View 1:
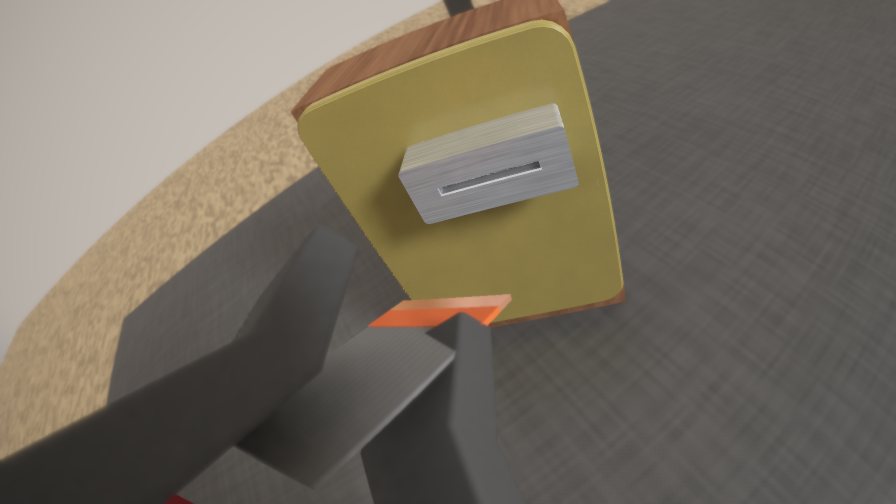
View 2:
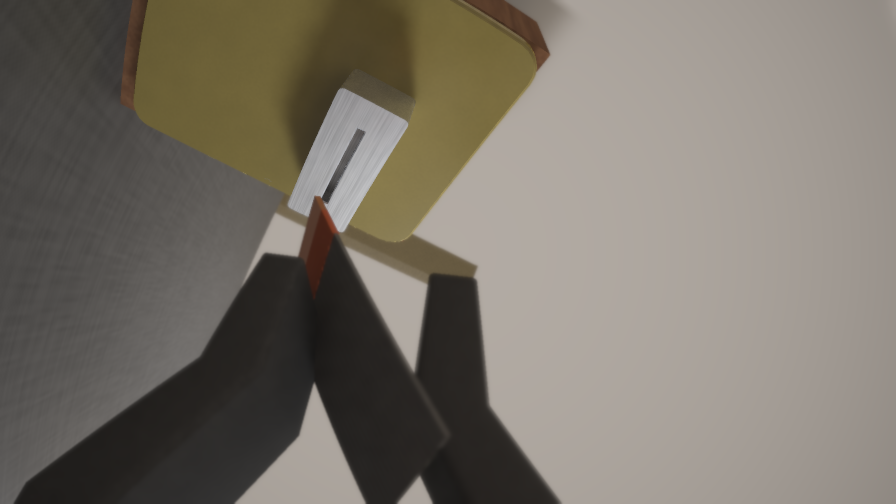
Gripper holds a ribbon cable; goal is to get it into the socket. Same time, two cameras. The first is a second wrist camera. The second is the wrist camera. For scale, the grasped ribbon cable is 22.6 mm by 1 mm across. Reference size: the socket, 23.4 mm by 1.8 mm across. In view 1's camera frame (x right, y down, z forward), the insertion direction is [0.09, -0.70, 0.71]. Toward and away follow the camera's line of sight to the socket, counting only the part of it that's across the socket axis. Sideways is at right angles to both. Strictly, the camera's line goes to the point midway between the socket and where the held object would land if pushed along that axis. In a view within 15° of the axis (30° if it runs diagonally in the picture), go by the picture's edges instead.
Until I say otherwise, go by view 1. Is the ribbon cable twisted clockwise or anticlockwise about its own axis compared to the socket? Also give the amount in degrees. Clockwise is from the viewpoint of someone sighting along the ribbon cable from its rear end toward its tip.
anticlockwise, 5 degrees
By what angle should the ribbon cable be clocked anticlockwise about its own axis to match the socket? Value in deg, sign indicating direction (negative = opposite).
-5
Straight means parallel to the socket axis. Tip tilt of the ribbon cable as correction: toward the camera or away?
As correction, the tip should be tilted 20° toward the camera.
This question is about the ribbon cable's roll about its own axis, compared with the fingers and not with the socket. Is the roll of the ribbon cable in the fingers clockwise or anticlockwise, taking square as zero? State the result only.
clockwise
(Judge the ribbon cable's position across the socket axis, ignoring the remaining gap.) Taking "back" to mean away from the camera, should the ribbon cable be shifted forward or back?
forward
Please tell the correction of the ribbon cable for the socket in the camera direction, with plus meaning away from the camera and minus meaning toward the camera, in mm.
-2.4 mm
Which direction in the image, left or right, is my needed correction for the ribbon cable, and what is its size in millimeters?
Right, 5.5 mm
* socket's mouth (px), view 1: (488, 178)
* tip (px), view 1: (452, 300)
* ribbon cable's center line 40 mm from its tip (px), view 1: (266, 449)
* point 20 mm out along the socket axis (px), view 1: (487, 240)
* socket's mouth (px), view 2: (340, 168)
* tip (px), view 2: (301, 255)
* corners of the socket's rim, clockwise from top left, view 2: (357, 128), (364, 132), (326, 203), (320, 200)
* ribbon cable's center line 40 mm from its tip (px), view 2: (400, 477)
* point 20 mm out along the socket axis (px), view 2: (313, 226)
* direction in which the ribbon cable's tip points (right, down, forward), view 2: [-0.47, -0.60, 0.65]
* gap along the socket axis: 32.8 mm
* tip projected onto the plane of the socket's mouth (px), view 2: (350, 149)
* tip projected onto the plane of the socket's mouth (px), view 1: (463, 185)
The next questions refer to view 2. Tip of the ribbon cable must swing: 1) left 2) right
2
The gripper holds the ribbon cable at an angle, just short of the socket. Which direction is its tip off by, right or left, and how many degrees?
Left, 27 degrees
